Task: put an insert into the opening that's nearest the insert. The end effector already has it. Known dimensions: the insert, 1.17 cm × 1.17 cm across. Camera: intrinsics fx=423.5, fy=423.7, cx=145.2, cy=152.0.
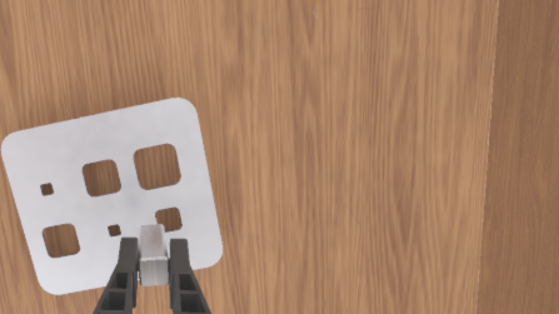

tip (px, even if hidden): [151, 236]
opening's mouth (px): [168, 220]
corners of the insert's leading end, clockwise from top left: [139, 226], [162, 224], [163, 245], [141, 247]
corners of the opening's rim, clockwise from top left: [153, 210], [178, 205], [183, 229], [158, 233]
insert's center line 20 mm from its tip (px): [153, 255]
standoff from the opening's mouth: 27 mm
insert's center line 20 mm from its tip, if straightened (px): [151, 256]
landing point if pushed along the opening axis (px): [152, 214]
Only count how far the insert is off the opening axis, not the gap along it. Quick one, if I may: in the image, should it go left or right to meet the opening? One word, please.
right
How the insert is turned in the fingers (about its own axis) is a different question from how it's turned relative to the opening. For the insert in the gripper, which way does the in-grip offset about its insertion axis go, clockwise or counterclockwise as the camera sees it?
counterclockwise
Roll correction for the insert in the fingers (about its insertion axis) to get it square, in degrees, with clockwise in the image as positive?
5.2°
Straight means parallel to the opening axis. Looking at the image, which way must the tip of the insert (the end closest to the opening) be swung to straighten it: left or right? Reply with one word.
right
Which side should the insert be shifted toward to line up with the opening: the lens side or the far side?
the far side
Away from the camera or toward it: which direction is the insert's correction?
Away from the camera.
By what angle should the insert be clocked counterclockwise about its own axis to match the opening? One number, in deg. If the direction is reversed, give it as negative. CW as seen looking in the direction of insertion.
7.9
